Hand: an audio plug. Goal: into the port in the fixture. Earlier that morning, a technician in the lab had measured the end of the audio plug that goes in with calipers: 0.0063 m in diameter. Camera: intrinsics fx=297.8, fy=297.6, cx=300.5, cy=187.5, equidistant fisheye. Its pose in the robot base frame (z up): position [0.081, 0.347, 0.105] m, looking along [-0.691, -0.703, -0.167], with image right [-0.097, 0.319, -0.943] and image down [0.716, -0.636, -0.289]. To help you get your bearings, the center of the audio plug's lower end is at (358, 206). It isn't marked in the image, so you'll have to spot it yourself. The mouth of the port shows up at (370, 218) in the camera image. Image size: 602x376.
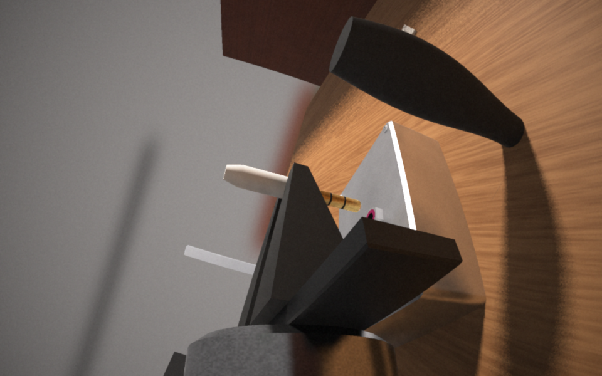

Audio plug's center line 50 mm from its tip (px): (262, 182)
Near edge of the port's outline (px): (372, 219)
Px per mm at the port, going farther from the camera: 0.8
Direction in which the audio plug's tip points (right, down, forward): [0.93, 0.24, 0.27]
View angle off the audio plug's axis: 62.5°
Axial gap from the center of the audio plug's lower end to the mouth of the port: 8 mm
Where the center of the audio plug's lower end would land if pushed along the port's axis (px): (372, 211)
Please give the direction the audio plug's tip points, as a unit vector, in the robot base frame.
[-0.10, -0.05, -0.99]
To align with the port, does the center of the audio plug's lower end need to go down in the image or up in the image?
Down
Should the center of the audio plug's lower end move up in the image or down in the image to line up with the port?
Down
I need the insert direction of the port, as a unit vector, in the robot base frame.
[0.00, 0.00, -1.00]
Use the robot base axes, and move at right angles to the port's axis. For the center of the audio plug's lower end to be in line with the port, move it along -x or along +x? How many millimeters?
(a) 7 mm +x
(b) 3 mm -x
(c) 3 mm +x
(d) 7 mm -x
c
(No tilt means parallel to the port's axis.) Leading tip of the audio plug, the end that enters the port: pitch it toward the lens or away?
Toward the lens
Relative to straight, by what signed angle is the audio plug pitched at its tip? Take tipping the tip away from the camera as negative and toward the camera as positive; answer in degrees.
-6.2°
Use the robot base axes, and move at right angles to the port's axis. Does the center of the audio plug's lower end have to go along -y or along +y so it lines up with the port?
-y
